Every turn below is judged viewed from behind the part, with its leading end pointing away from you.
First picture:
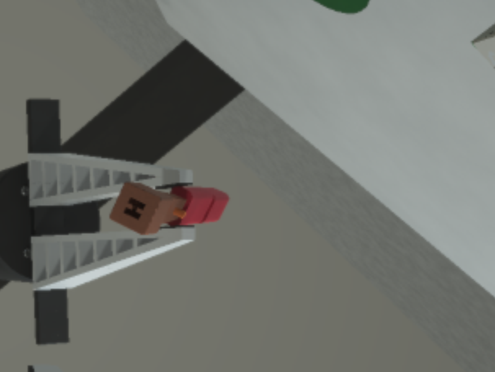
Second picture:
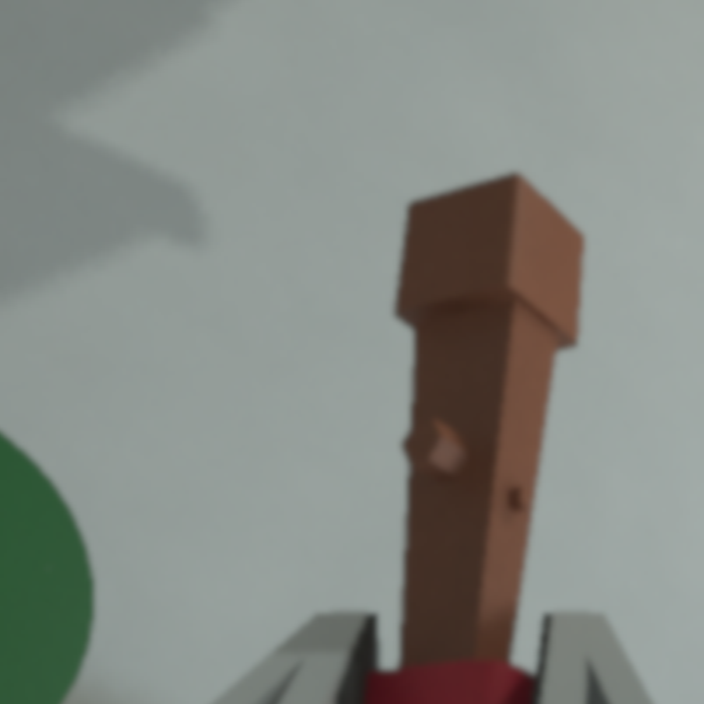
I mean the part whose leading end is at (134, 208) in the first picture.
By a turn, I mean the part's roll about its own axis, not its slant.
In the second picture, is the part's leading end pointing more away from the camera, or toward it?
Away
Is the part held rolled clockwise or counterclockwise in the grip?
Counterclockwise
